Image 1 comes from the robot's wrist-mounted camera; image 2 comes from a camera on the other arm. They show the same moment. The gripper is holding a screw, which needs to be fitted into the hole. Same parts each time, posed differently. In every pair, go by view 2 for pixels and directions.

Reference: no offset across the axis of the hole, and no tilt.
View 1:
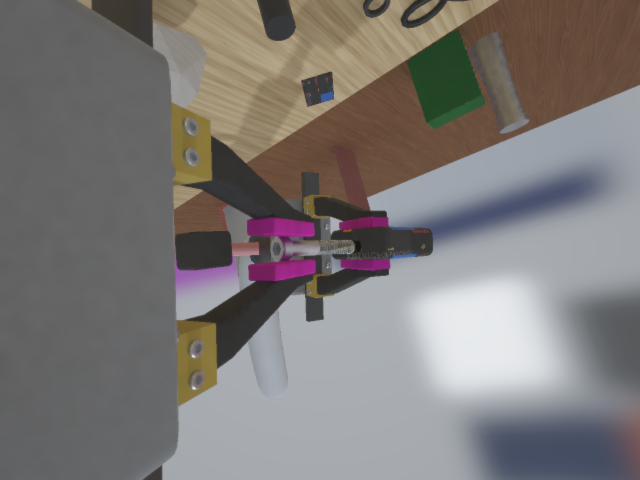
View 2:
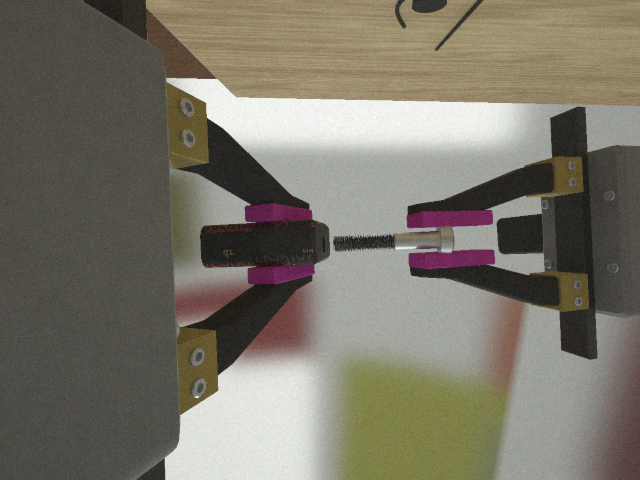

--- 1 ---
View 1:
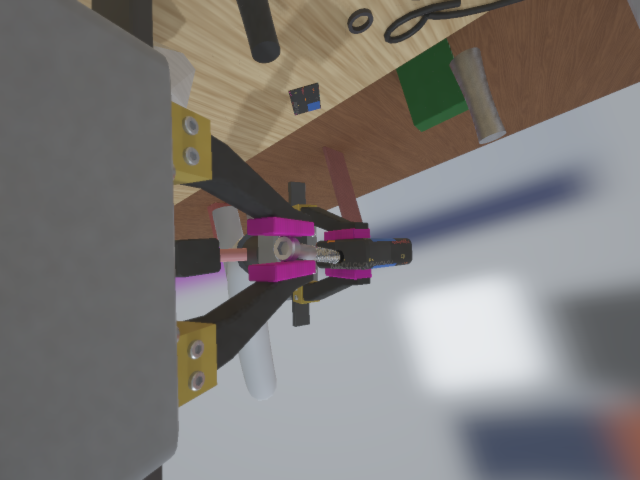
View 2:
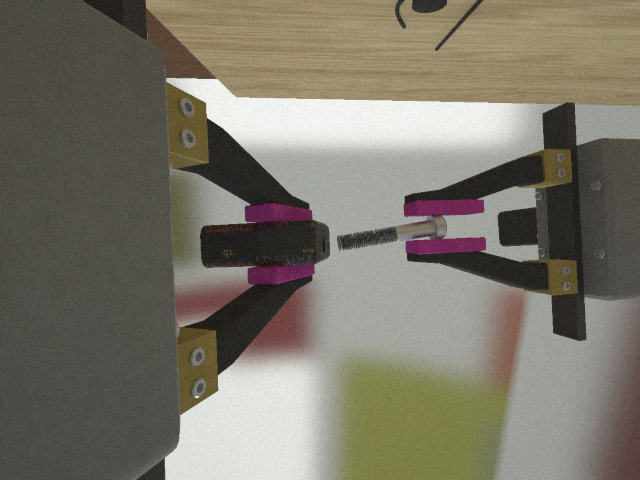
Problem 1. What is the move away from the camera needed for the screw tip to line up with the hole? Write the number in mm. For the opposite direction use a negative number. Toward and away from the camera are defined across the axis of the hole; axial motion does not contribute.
-2.7
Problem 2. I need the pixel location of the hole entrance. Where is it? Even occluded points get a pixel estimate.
(323, 244)

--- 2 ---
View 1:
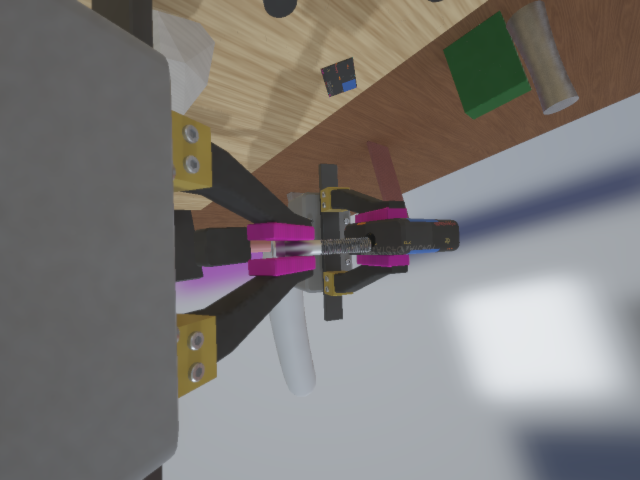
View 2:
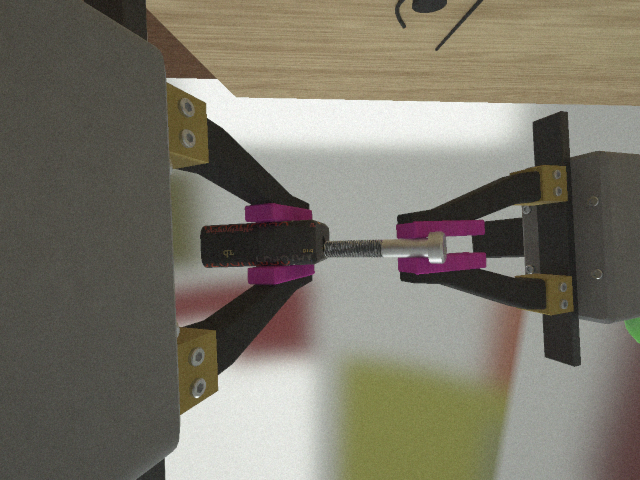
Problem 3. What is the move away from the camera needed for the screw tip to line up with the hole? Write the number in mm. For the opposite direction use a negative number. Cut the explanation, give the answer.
-0.2
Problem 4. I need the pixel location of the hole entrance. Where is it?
(323, 244)

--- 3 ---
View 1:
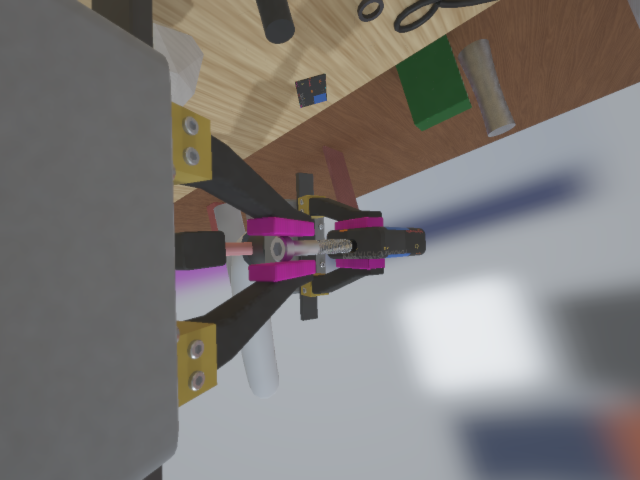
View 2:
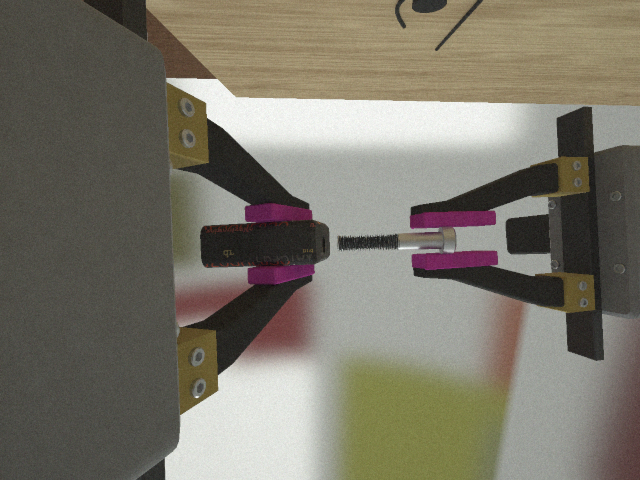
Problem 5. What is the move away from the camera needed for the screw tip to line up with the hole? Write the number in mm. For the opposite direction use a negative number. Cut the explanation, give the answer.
-2.0
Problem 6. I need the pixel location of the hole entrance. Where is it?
(323, 244)
